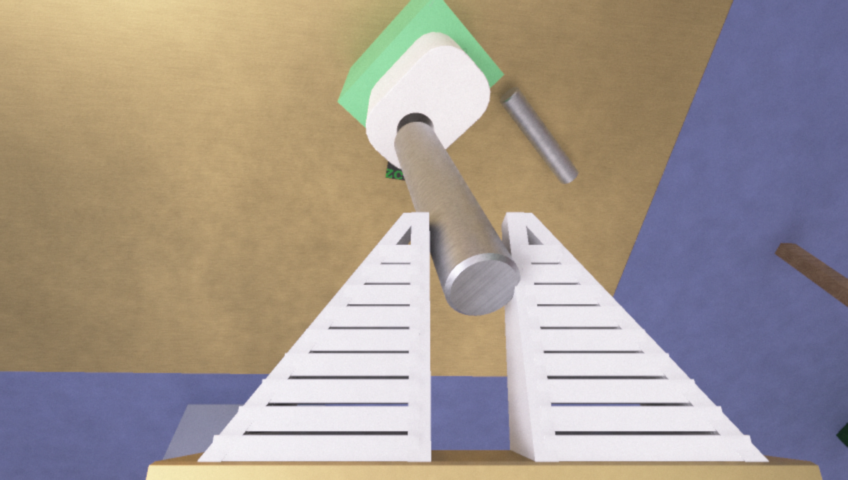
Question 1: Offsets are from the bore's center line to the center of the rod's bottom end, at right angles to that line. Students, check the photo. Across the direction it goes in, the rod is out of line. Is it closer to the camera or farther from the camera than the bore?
Closer
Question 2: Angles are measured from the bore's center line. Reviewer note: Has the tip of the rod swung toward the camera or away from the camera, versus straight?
The tip has swung 1.5° toward the camera.
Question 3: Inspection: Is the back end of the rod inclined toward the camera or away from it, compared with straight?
The back end is inclined 1.5° away from the camera.
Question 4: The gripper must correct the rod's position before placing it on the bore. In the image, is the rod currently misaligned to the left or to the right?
To the left
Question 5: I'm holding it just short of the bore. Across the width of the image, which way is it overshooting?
To the left.
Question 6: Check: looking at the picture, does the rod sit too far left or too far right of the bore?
Too far left
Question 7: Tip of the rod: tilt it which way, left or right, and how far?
6.0° to the right
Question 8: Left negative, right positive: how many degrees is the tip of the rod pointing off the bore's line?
-6.0°
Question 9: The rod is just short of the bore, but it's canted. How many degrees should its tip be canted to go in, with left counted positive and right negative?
-6.0°
